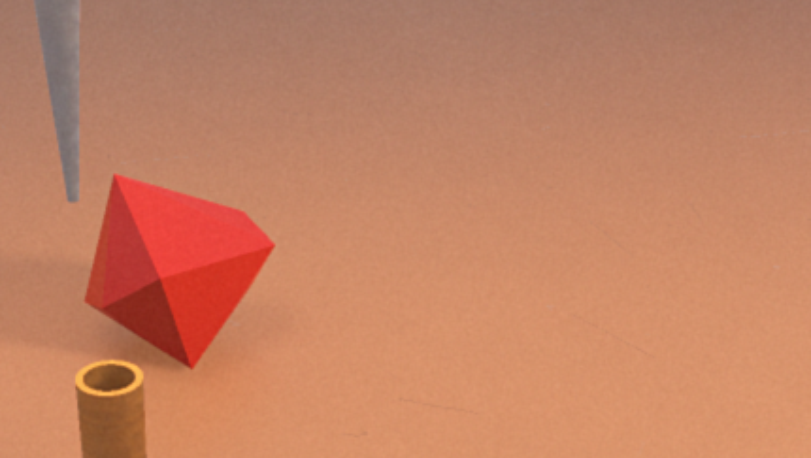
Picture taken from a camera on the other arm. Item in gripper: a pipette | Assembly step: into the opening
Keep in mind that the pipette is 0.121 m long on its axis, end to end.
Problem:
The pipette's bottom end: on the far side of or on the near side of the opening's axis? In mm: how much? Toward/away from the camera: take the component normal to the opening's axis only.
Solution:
5.7 mm to the near side

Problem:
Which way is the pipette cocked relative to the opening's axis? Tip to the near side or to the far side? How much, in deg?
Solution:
0°

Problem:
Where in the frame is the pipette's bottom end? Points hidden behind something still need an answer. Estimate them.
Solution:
(73, 200)

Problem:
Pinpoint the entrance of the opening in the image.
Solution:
(109, 377)

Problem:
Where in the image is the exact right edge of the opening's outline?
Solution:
(135, 375)

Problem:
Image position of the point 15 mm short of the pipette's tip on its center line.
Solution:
(65, 100)

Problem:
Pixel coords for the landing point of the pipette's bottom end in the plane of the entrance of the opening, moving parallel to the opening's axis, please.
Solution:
(89, 395)

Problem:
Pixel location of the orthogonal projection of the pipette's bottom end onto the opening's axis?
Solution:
(96, 186)

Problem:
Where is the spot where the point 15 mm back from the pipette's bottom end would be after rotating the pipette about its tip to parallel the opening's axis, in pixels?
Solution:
(65, 100)
